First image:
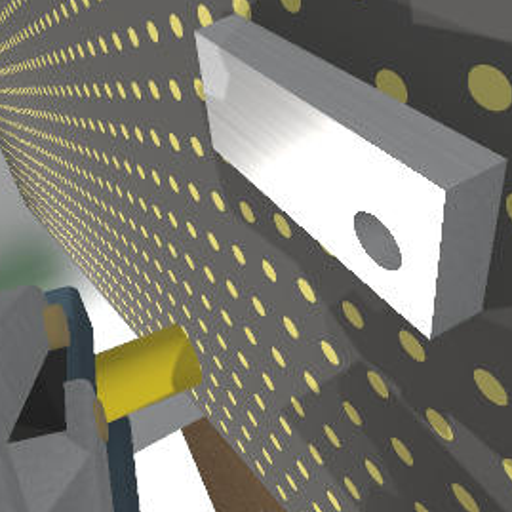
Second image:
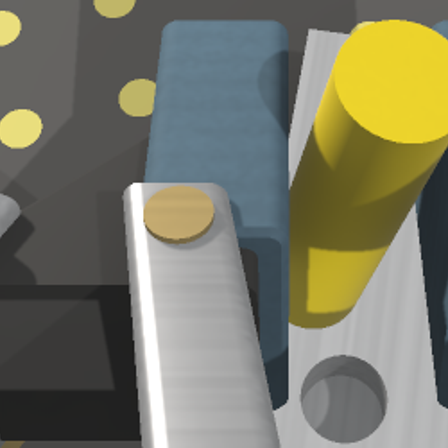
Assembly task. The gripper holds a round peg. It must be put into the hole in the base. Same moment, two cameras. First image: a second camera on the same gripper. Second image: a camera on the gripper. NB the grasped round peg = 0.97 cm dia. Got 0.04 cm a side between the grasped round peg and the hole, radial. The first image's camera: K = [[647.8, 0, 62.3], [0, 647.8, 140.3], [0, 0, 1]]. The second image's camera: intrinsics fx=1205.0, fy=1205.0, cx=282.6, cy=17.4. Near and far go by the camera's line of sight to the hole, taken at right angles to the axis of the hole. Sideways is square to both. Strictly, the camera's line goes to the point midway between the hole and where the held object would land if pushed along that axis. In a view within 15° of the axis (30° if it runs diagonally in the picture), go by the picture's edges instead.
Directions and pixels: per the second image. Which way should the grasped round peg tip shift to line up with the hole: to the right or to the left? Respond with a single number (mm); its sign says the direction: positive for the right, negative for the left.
5
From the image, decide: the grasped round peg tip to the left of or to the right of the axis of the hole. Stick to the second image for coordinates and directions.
left
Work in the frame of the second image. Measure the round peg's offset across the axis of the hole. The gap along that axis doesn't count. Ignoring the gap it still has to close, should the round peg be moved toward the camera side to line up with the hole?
Yes
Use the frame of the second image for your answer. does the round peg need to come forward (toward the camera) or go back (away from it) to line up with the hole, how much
forward, 1 mm
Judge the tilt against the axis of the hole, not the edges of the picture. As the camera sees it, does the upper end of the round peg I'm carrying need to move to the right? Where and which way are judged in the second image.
No
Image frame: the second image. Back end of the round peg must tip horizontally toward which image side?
Left
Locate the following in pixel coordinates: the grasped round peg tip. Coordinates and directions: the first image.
(185, 354)
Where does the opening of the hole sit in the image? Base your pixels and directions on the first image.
(376, 241)
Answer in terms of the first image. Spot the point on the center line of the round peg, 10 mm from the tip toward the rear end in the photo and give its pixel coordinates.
(127, 377)
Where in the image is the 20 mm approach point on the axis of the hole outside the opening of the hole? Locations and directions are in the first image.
(268, 296)
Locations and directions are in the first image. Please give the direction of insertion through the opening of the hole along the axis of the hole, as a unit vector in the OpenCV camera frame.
[0.90, -0.40, 0.16]
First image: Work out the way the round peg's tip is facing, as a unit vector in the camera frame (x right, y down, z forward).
[0.93, -0.28, 0.22]
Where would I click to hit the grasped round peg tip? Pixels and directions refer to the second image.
(311, 279)
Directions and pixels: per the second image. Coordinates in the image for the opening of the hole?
(343, 398)
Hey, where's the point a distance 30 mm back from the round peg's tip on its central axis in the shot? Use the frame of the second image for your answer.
(374, 142)
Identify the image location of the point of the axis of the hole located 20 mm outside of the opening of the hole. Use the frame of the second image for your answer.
(352, 346)
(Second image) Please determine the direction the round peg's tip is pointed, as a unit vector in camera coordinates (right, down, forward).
[-0.14, 0.53, 0.84]
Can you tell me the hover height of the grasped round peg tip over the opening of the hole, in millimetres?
35 mm
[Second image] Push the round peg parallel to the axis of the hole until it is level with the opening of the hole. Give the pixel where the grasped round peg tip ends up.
(305, 382)
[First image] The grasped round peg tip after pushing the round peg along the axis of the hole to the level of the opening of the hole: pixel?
(370, 257)
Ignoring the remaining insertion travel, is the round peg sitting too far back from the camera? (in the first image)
Yes.
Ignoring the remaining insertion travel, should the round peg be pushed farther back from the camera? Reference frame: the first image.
No.
